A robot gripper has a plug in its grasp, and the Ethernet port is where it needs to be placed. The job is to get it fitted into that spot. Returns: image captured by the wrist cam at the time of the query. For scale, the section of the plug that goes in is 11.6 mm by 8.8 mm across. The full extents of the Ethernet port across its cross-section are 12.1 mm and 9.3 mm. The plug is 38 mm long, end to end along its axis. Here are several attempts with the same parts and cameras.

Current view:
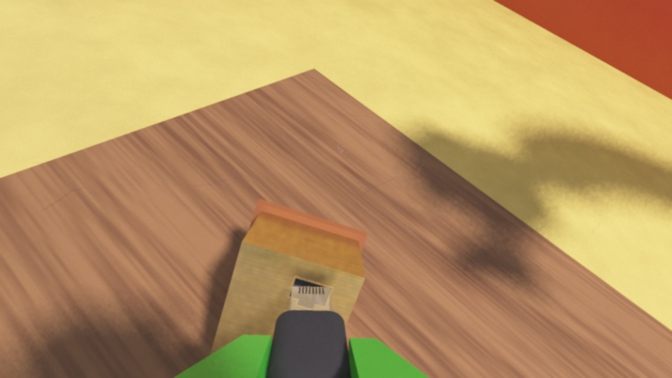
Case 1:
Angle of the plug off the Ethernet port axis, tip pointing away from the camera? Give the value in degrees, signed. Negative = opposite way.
+0.5
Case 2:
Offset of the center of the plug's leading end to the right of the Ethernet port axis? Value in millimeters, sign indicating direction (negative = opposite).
0
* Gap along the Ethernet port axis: 5 mm

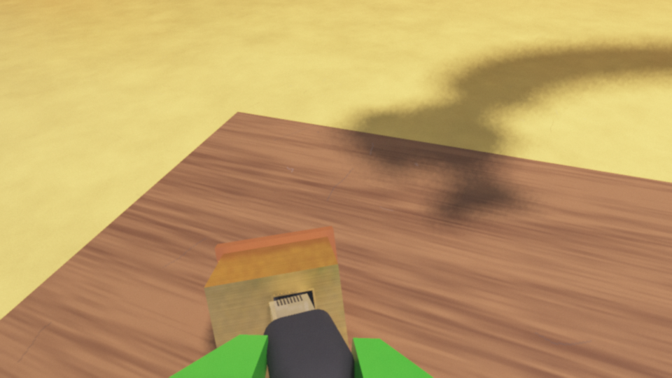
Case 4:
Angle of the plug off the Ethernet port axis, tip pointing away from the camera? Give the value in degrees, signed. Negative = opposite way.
+1.9
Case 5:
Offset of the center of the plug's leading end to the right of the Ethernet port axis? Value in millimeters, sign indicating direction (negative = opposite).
-2
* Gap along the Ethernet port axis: 2 mm

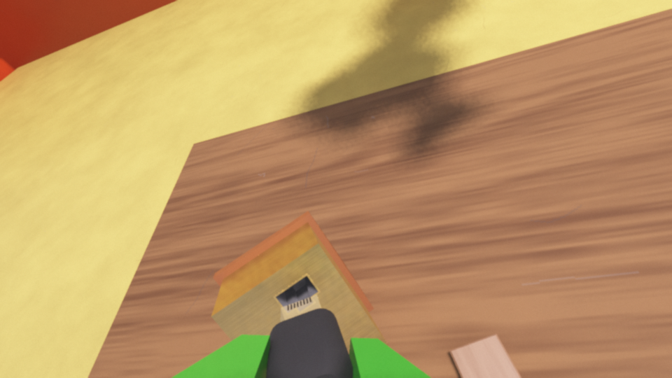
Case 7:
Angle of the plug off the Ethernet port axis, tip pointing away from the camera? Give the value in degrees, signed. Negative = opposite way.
+4.9
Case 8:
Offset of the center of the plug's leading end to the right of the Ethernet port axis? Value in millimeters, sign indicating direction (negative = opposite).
0
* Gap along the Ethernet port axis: 8 mm

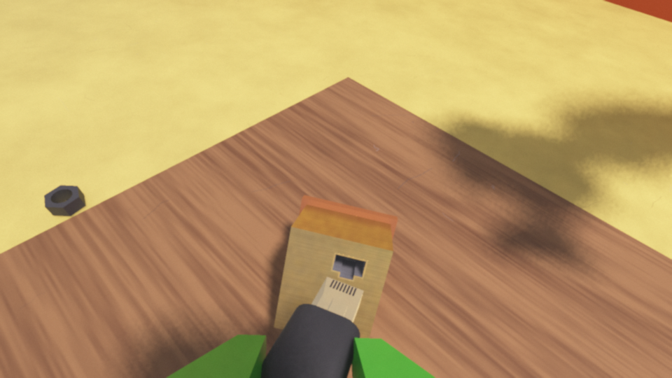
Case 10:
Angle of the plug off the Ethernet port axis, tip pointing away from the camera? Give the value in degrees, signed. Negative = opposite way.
-7.5
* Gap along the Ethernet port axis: 29 mm

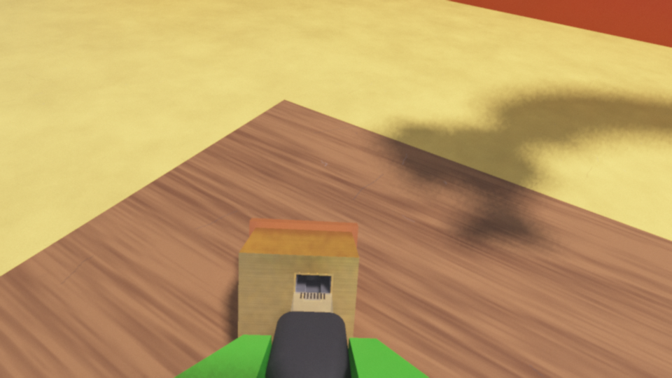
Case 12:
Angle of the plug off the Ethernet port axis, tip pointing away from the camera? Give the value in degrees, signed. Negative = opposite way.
0.0
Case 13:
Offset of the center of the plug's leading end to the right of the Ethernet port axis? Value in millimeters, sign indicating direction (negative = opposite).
0
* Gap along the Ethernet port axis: 11 mm

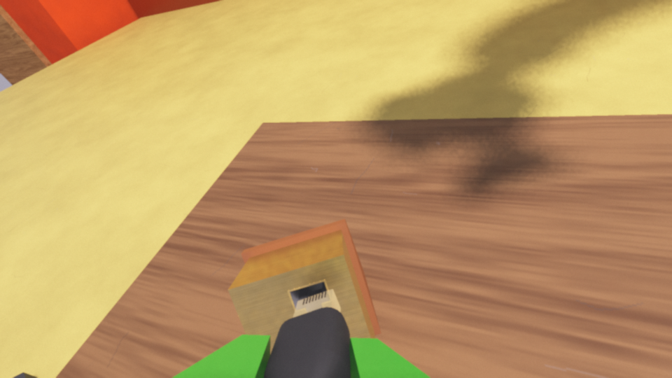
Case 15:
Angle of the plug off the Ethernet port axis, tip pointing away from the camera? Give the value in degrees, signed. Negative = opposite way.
+0.6
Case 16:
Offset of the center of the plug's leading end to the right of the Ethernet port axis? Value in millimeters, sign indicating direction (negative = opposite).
+3
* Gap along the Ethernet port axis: 9 mm

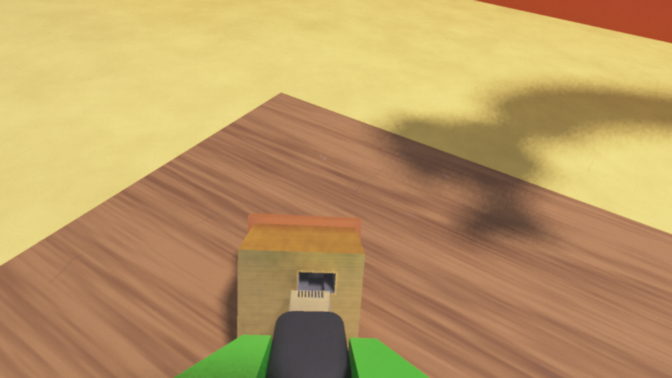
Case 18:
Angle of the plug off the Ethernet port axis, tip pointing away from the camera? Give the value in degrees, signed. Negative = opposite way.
-1.1
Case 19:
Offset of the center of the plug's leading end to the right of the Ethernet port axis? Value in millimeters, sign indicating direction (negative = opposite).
-2
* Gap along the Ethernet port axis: 6 mm

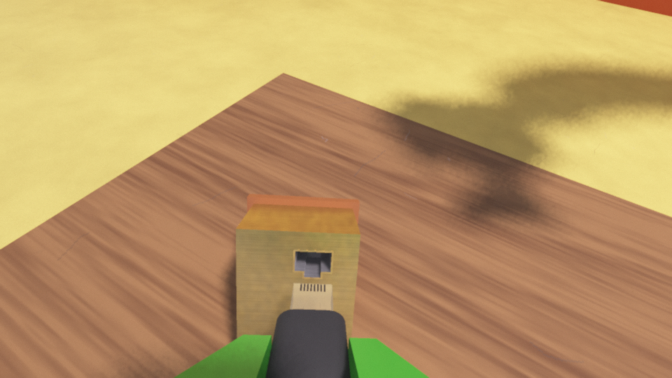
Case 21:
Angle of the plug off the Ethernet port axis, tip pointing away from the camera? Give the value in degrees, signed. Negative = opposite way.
-4.2
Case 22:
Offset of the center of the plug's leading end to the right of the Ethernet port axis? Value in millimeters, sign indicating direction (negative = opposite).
0
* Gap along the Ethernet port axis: 10 mm
